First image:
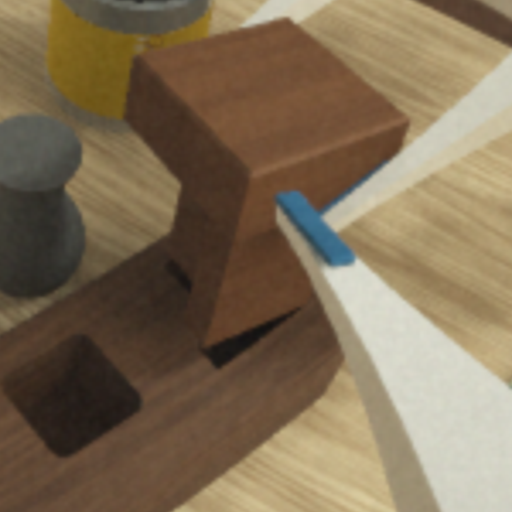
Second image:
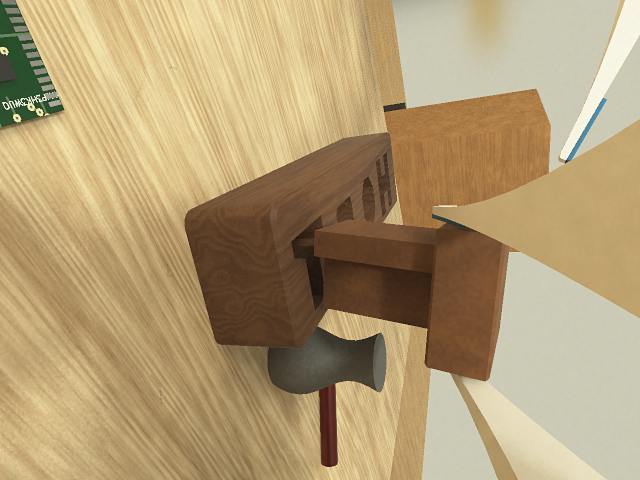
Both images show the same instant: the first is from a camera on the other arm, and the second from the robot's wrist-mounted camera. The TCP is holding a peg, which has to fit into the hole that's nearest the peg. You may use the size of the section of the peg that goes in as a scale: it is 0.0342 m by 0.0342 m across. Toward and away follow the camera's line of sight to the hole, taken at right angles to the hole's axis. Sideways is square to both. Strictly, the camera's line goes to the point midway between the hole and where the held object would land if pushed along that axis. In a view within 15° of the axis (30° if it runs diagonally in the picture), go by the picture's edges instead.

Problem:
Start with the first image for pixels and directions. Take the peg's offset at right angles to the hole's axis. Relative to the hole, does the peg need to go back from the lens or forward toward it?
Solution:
Back from the lens, 1.7 mm.
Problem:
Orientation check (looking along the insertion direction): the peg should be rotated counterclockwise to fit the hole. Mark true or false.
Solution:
True
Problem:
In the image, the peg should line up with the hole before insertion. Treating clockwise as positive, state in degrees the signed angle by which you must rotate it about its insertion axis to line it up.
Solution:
-10°
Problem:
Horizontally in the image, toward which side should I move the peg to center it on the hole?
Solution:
The right.
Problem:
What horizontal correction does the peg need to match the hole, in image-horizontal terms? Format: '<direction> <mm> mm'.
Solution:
right 1.3 mm
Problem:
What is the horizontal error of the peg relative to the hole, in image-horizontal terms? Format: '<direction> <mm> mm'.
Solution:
left 1.3 mm
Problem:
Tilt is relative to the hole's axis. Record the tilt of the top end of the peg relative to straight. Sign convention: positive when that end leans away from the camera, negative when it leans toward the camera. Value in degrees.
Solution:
10°
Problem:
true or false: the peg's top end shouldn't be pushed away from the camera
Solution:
true
